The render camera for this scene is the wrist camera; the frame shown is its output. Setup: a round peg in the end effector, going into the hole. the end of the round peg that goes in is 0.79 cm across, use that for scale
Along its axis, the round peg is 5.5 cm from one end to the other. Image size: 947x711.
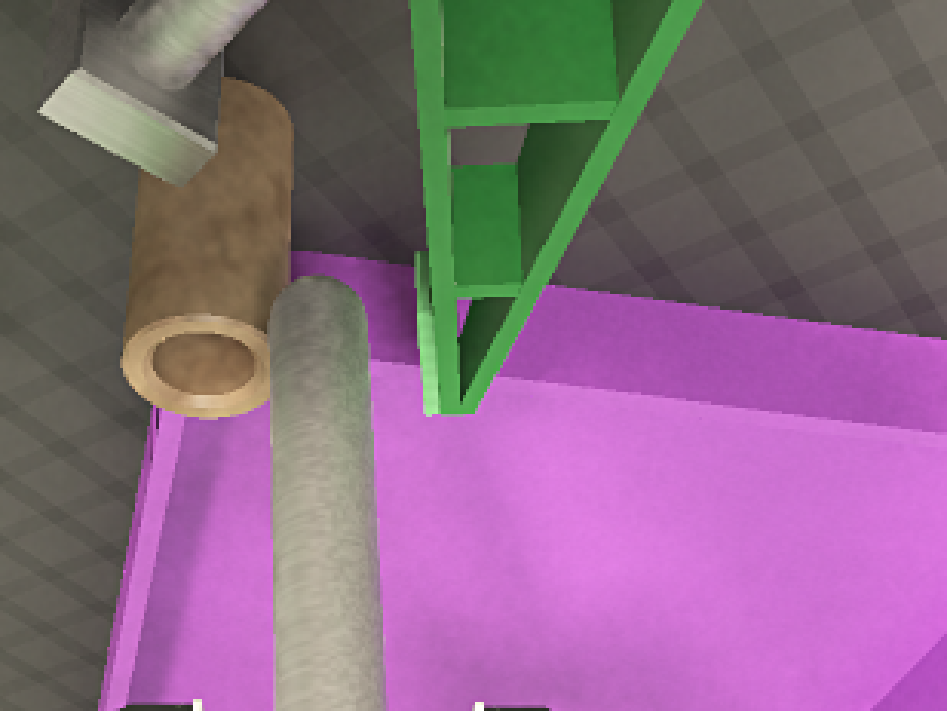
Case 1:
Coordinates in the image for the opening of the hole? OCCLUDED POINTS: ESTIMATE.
(203, 371)
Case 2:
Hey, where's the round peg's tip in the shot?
(316, 286)
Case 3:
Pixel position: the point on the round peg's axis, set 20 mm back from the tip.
(323, 496)
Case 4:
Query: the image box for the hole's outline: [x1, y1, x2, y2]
[151, 337, 255, 402]
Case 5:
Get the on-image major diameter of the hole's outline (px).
105
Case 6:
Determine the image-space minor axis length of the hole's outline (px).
64
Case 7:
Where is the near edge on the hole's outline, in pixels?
(203, 337)
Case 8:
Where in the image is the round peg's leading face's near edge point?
(317, 272)
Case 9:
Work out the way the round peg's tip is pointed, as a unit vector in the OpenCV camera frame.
[-0.03, -0.86, 0.52]
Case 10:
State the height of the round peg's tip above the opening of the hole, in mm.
1
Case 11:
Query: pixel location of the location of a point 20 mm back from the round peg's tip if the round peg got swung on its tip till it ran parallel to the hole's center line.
(312, 490)
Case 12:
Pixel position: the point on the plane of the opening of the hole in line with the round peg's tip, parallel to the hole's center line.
(316, 272)
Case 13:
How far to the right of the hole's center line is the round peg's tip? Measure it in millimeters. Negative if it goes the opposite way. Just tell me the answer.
9
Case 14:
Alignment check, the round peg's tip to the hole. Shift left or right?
left
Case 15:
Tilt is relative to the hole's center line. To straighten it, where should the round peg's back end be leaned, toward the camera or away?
It should be leaned toward the camera.
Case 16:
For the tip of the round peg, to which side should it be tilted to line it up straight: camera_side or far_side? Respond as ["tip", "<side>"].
["tip", "far_side"]
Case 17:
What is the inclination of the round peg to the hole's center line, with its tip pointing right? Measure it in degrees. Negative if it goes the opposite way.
-3
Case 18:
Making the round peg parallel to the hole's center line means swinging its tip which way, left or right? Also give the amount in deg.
3° right
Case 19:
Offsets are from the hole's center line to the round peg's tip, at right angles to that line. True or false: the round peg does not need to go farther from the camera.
False
